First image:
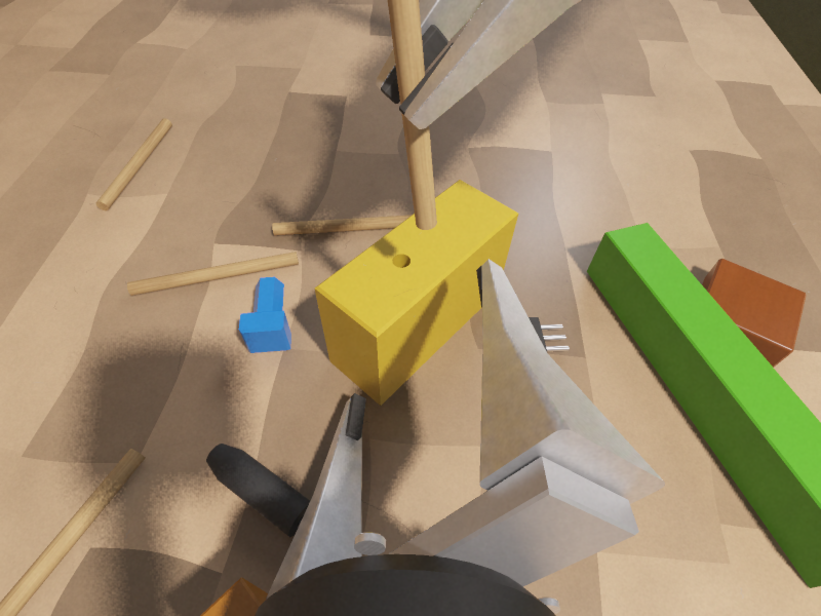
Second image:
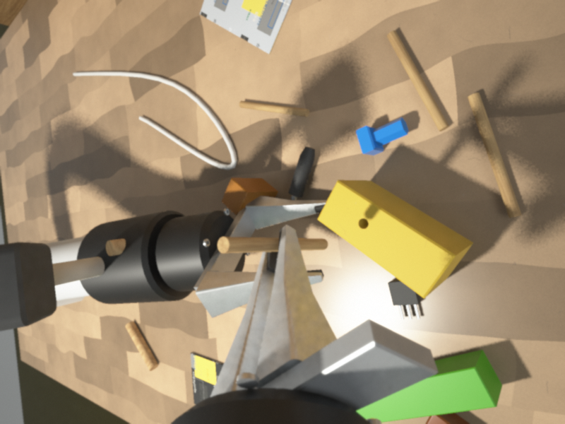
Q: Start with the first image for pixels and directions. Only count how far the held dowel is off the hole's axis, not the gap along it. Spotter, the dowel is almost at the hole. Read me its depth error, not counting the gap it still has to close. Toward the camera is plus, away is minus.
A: +10.6 mm
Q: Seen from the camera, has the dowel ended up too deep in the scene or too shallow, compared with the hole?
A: Too shallow
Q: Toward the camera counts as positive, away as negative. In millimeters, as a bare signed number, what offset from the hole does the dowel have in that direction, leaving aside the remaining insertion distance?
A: 10.6
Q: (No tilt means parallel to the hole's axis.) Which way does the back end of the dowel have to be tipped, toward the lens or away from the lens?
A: Toward the lens
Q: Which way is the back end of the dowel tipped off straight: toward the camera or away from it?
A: The back end is tipped away from the camera.
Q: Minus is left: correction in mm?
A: -6.9 mm
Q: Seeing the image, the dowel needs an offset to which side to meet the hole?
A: The left
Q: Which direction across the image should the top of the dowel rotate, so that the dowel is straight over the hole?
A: Right
